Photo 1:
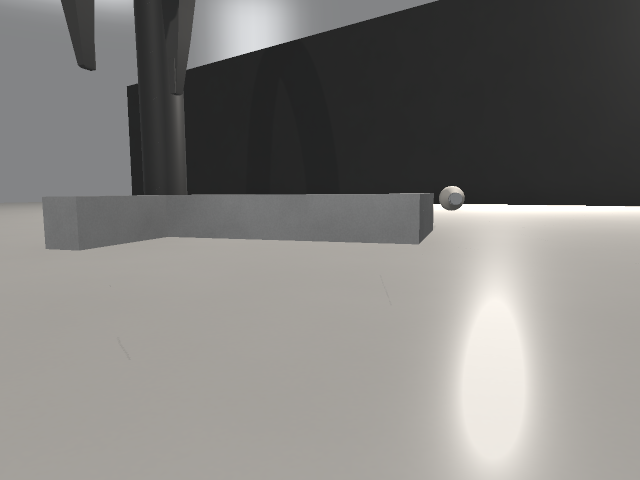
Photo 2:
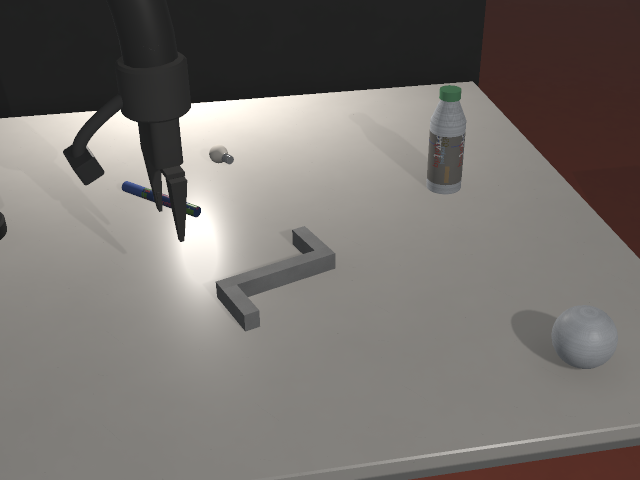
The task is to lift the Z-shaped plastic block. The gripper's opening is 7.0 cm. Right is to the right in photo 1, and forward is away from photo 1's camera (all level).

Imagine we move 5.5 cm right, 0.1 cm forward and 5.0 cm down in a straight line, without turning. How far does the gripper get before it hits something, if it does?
All the way
